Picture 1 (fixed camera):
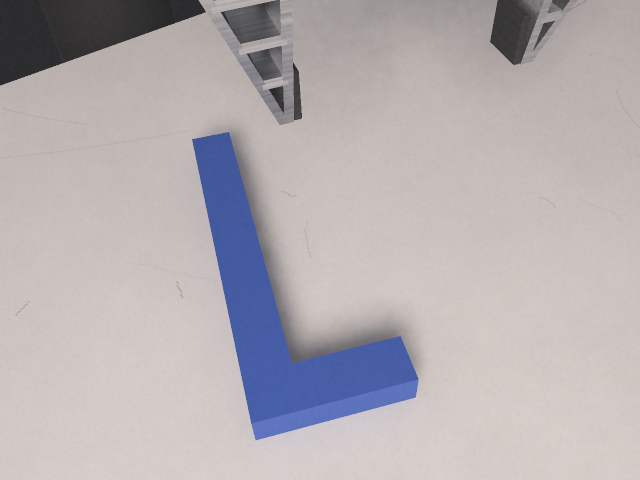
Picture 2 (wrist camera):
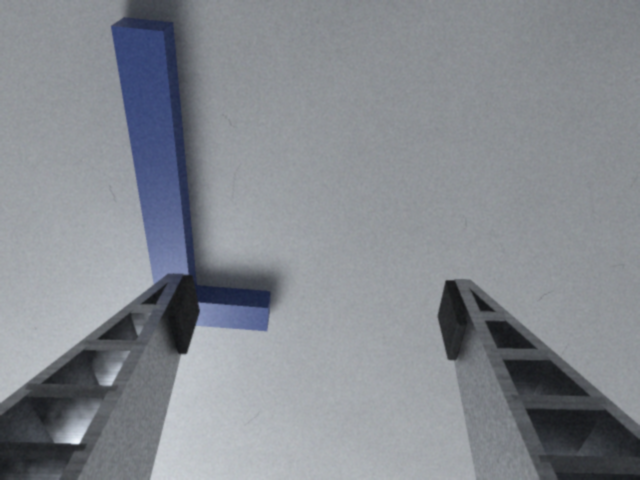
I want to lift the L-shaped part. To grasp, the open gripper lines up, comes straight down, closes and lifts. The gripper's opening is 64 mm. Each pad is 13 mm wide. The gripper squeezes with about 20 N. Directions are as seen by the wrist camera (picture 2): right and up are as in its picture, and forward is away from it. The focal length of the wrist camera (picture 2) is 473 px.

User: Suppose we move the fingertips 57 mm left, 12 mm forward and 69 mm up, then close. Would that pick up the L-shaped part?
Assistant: Yes
